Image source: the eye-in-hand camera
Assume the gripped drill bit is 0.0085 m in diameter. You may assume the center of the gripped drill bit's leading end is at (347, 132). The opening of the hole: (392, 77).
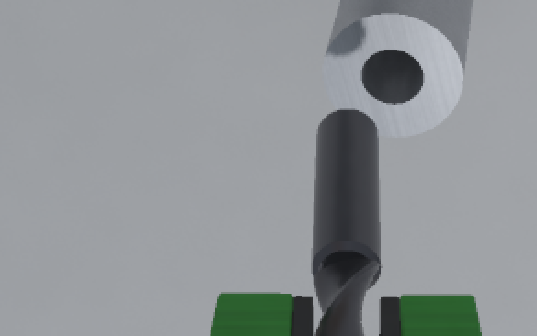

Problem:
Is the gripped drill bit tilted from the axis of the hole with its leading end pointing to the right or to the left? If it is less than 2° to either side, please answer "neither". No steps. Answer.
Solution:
left

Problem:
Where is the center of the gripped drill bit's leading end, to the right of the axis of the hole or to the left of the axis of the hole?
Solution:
left

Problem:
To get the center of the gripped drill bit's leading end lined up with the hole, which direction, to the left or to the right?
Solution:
right

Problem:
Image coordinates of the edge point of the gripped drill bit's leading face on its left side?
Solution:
(323, 128)

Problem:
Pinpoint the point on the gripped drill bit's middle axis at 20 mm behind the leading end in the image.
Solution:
(346, 214)

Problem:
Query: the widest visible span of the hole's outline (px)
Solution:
63 px

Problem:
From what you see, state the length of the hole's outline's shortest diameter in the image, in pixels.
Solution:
54 px

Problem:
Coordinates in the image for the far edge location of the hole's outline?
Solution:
(386, 103)

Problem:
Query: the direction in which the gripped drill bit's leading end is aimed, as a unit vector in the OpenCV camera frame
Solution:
[0.00, -0.58, 0.81]

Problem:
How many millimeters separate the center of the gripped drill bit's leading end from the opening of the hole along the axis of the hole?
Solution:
16.6 mm

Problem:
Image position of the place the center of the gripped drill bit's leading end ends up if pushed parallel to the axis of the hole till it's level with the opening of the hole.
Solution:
(361, 73)

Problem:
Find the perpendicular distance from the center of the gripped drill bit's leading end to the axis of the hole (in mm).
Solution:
4.6 mm
